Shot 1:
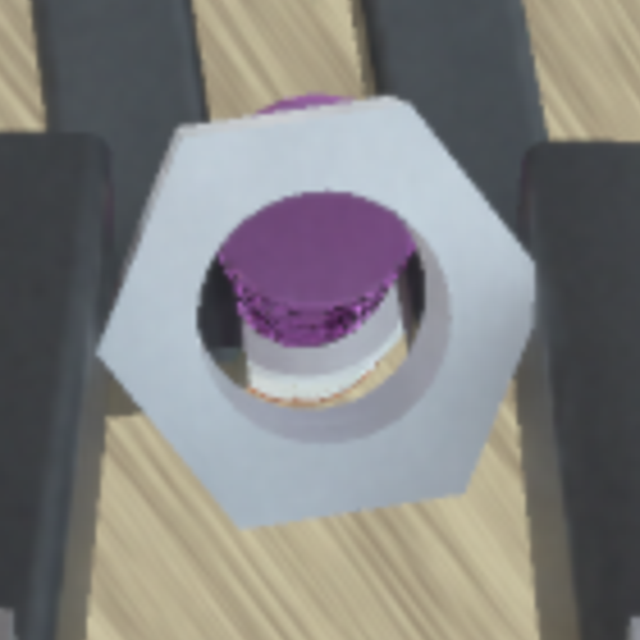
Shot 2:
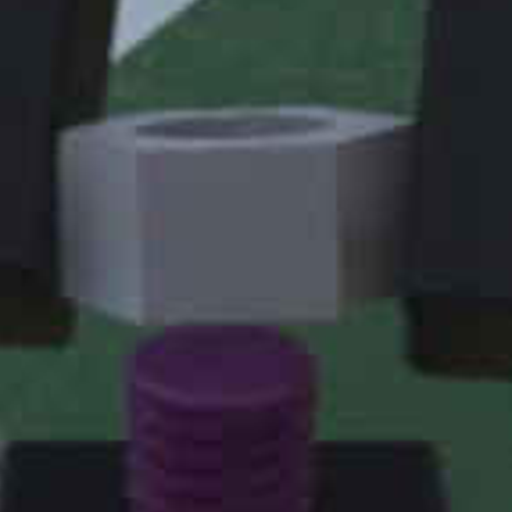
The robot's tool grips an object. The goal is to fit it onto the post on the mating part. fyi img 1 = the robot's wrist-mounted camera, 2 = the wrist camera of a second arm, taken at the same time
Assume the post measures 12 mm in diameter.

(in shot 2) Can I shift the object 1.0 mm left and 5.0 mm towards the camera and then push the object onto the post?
Not yet. Swing the object's tail end 2 degrees right and 11 degrees towards the camera, pivoting on its leading end. Then make that move, and slide it straight on.
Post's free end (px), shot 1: x=314, y=201
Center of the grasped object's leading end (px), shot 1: x=309, y=292
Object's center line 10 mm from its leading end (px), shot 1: x=324, y=317
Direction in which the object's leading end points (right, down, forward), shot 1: [-0.08, -0.08, 0.99]
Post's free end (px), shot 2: x=221, y=357
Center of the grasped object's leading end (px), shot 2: x=238, y=293
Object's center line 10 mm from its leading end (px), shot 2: x=233, y=130
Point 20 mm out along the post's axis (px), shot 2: x=223, y=28
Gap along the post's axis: 2.1 mm
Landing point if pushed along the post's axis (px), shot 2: x=237, y=324
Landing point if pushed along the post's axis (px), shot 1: x=308, y=295

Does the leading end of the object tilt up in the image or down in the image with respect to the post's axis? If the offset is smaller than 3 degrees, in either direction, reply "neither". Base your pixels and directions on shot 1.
Up

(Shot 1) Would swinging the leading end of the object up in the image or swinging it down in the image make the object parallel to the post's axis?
Down
